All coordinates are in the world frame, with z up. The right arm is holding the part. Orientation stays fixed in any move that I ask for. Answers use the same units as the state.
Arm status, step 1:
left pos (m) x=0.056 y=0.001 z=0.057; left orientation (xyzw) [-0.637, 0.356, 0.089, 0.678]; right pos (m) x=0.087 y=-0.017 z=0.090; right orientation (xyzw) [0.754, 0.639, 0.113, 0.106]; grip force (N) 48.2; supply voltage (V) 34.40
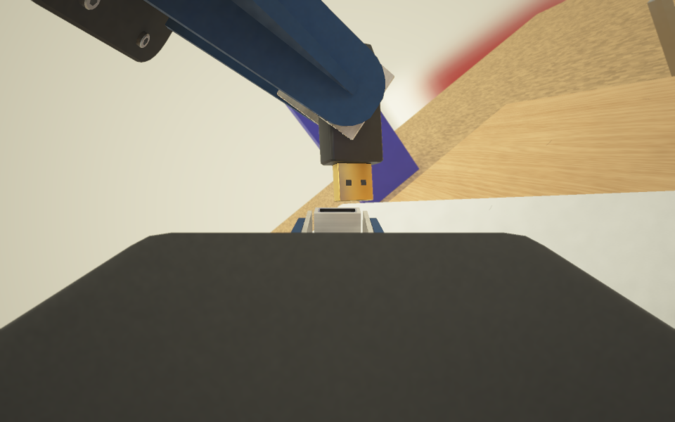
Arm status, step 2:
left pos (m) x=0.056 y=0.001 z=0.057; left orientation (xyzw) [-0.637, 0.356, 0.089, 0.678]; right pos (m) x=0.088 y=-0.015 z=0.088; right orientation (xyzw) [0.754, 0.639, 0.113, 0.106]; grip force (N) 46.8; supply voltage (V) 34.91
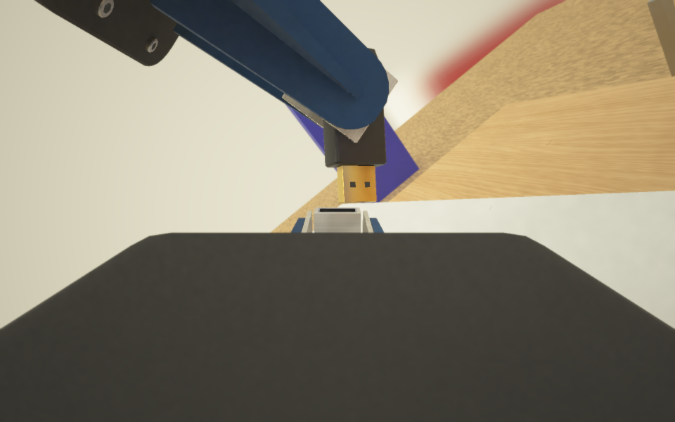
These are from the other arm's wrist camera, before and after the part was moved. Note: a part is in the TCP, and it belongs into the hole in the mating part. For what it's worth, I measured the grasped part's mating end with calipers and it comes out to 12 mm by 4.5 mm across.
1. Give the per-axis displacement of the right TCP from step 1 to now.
x=0.001 y=0.002 z=-0.002

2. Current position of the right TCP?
x=0.088 y=-0.015 z=0.088

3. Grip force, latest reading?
46.8 N
